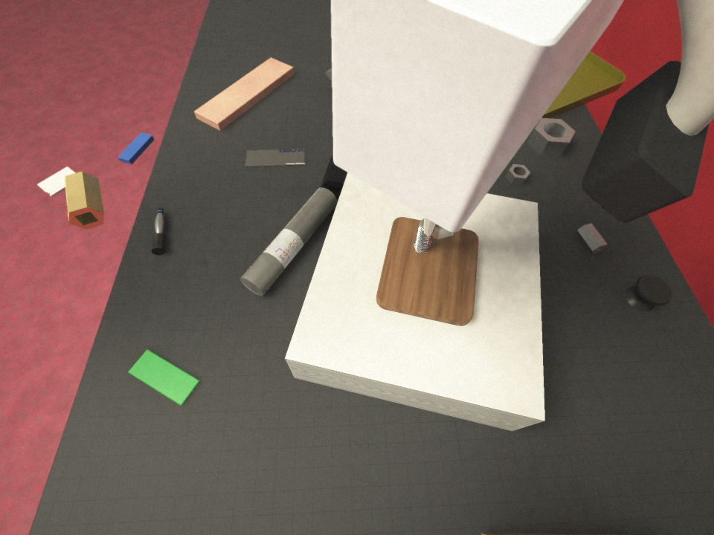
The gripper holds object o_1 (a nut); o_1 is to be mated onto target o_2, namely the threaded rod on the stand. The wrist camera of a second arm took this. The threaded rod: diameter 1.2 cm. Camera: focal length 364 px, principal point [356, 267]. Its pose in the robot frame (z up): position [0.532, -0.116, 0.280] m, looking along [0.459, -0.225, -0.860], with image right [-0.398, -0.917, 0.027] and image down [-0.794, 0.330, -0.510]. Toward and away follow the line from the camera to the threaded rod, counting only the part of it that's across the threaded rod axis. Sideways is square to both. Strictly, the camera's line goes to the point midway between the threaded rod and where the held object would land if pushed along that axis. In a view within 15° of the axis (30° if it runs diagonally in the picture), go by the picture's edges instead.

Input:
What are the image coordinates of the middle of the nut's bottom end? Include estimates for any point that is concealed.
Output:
[438, 227]
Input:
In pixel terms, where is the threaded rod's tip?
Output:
[428, 224]
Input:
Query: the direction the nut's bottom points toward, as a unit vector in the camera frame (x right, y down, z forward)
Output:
[0.01, 0.57, 0.82]
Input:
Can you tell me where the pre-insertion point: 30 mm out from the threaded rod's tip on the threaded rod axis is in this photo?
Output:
[438, 194]
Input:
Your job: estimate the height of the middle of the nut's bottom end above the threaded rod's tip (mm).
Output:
2.3
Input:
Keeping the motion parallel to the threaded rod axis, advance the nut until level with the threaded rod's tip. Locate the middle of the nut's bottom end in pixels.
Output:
[438, 229]
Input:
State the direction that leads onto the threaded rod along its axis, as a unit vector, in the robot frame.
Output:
[0.00, 0.00, -1.00]
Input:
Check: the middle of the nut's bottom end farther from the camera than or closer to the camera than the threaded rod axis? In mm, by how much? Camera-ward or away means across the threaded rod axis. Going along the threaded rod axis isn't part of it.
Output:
1.3 mm closer
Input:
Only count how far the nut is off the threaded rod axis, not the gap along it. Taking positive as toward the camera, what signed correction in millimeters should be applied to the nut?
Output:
-1.3 mm
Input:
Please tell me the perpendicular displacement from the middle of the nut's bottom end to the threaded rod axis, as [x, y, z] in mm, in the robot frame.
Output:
[5.9, 4.1, 0.0]
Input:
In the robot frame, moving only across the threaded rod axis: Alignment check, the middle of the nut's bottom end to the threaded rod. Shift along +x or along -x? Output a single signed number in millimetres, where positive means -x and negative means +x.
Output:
-5.9
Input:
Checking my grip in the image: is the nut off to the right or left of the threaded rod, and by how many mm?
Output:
Right, 7.1 mm
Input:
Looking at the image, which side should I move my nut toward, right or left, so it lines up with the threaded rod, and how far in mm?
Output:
Left, 7.1 mm
